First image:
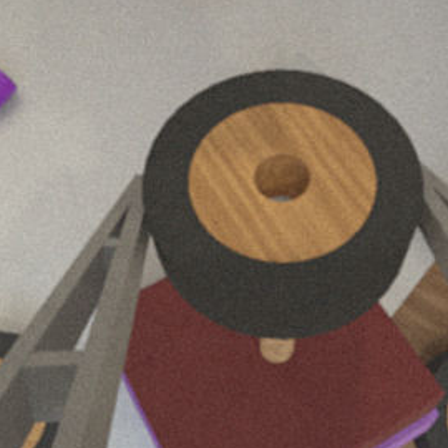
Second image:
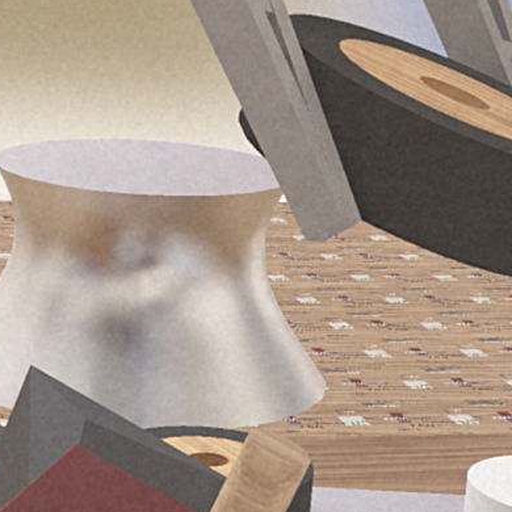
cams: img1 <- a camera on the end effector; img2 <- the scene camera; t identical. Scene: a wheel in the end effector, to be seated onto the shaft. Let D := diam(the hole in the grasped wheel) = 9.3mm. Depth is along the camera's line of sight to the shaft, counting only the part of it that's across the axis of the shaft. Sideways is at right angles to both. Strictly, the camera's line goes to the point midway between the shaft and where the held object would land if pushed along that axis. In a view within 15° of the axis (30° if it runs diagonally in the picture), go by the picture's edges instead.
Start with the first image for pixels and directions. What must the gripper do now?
It's lined up and straight, so guide it straight on.
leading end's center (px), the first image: [280, 218]
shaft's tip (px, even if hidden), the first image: [278, 300]
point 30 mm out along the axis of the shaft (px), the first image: [280, 240]
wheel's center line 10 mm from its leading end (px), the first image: [281, 190]
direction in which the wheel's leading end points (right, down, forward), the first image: [0.02, 0.51, 0.86]
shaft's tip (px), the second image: [279, 447]
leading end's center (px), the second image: [405, 193]
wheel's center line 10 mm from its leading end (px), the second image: [440, 122]
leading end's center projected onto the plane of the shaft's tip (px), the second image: [279, 447]
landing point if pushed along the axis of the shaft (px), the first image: [278, 300]
